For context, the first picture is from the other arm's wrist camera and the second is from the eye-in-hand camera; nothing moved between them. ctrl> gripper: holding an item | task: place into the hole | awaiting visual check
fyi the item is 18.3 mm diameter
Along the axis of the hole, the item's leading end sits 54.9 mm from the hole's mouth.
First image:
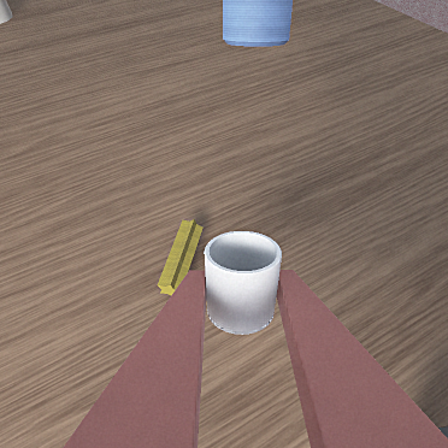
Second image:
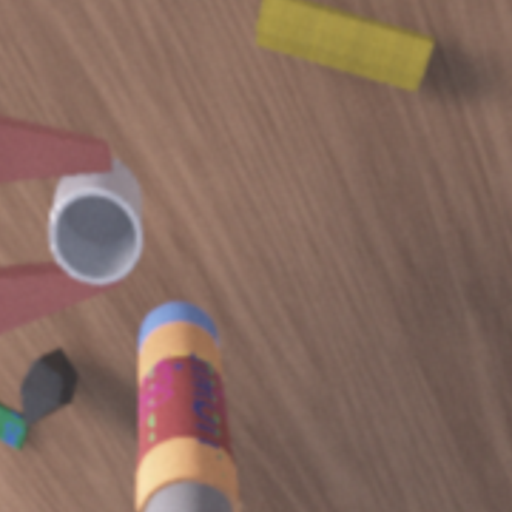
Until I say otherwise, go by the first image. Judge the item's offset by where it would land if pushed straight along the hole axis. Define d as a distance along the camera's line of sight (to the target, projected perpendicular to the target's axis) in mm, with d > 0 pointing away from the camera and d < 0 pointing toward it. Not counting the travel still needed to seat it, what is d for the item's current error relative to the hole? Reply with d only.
21.7
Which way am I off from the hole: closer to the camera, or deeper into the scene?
Deeper into the scene.
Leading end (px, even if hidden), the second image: [178, 338]
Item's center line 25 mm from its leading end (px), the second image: [181, 394]
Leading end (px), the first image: [255, 43]
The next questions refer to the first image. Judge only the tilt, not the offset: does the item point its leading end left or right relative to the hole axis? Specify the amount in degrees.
0.4° right
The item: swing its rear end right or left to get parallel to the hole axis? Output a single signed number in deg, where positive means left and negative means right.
-0.4
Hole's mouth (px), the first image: [243, 250]
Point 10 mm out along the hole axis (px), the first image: [244, 224]
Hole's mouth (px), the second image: [96, 238]
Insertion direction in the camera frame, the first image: [-0.01, 0.76, 0.65]
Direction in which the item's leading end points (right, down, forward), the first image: [0.00, 0.76, 0.65]
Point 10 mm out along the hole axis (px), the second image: [94, 253]
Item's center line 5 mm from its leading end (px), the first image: [256, 20]
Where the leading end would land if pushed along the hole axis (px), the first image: [247, 219]
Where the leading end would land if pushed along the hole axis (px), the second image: [172, 244]
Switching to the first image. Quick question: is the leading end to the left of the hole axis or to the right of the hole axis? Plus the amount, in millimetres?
1.1 mm right
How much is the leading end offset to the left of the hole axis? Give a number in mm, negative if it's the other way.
-1.1
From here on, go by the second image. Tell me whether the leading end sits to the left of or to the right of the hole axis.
Right
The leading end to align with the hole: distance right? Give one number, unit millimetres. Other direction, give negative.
-21.7
